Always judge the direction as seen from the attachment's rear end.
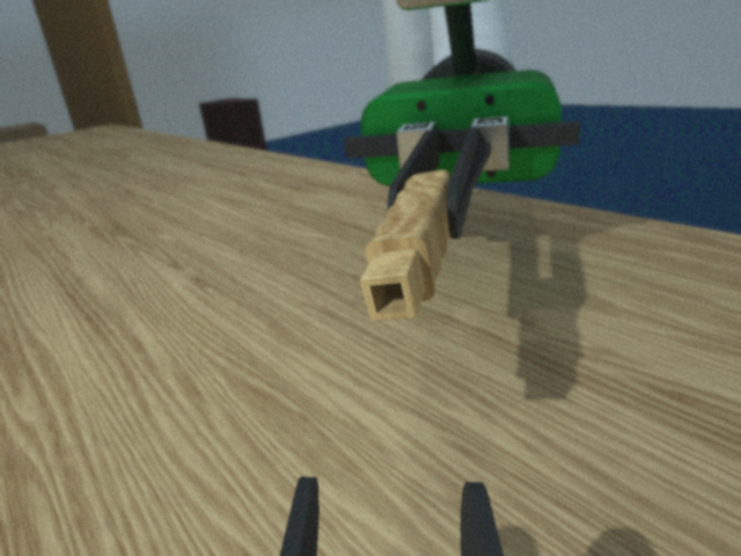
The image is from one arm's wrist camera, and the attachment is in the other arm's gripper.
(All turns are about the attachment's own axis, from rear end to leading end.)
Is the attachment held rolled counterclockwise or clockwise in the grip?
clockwise

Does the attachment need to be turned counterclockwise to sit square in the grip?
yes

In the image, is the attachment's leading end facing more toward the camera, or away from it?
toward
